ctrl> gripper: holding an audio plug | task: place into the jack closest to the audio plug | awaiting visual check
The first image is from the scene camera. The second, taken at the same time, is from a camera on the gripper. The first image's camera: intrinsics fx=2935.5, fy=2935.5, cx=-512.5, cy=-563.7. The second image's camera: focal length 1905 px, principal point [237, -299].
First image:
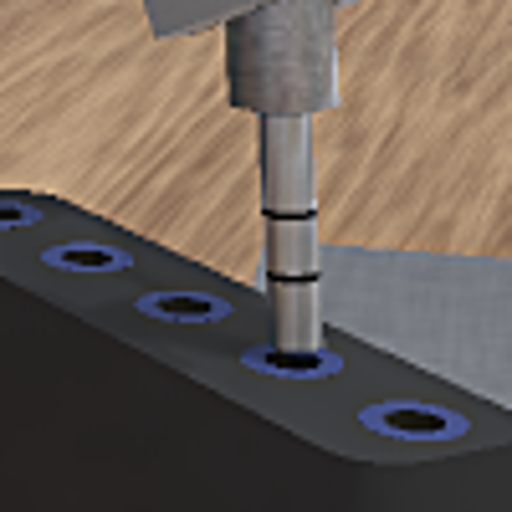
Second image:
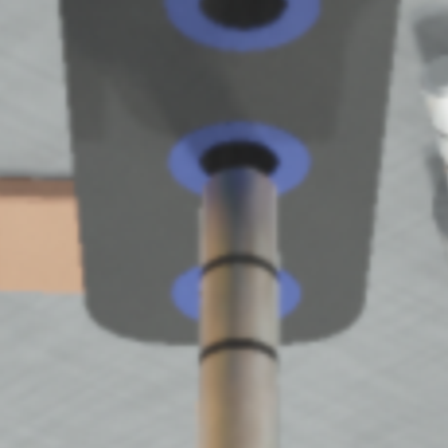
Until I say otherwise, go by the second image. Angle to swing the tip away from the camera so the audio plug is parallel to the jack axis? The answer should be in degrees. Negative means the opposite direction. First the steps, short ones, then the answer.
Tip at [239, 182]
20 mm back along its center line: [238, 401]
If it were straight, that would be at [239, 409]
The difference has a component of 7.4 px toward the camera
At about 6.06 px/mm, that's 7.4 / 6.06 = 1.2 mm
Its rear end leans asin(1.2 / 20) = 3° that way, so its tip points away from the camera
So: -3
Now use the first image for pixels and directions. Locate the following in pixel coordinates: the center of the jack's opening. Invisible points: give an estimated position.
[292, 360]
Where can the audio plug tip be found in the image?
[297, 351]
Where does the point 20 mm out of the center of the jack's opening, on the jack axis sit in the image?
[290, 196]
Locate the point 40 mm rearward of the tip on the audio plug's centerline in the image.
[278, 19]
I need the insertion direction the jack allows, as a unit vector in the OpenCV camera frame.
[0.02, 1.00, 0.03]
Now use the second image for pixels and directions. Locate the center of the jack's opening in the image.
[239, 162]
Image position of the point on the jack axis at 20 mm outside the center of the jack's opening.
[239, 386]
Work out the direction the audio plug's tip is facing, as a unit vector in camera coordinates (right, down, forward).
[0.00, -0.65, 0.76]
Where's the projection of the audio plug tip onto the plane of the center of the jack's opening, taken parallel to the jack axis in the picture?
[239, 168]
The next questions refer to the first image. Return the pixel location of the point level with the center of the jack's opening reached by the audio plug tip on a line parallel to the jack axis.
[297, 363]
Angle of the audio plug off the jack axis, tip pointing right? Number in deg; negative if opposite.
2
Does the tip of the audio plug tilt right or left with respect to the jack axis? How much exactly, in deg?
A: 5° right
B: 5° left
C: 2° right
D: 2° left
C
